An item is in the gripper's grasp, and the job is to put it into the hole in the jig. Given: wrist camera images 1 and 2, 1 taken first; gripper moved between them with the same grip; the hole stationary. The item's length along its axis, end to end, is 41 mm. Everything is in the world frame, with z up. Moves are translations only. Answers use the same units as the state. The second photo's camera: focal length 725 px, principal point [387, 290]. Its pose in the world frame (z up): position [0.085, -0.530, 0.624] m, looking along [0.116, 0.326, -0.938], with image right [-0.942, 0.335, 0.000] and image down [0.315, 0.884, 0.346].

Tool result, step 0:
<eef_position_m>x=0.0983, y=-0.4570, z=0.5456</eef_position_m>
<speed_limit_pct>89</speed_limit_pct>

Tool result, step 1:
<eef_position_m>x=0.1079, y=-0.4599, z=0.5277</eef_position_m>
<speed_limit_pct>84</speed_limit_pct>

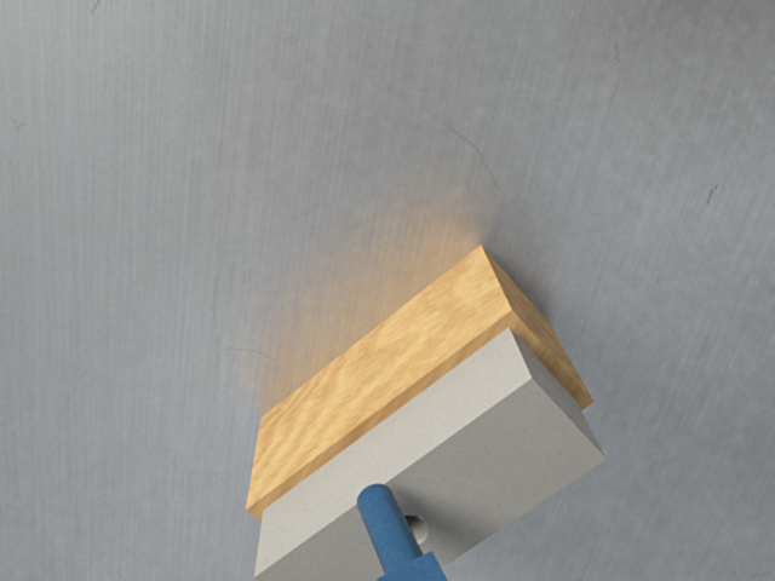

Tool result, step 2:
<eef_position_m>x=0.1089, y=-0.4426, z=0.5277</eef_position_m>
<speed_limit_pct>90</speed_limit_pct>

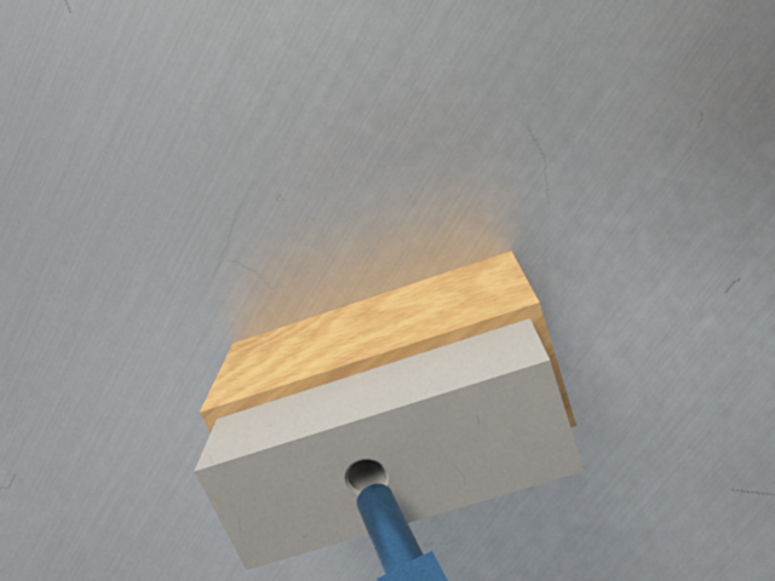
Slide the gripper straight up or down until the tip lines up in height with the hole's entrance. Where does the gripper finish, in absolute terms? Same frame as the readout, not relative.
x=0.1089, y=-0.4426, z=0.5243

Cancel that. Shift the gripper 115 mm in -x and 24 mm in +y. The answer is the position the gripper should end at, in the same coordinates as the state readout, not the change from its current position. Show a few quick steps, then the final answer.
Now at x=0.1089, y=-0.4426, z=0.5277
Move by x=-0.1150, y=0.0240, z=0.0000
x: 0.1089 - 0.1150 = -0.0061
y: -0.4426 + 0.0240 = -0.4186
z: 0.5277 + 0.0000 = 0.5277
Answer: x=-0.0061, y=-0.4186, z=0.5277
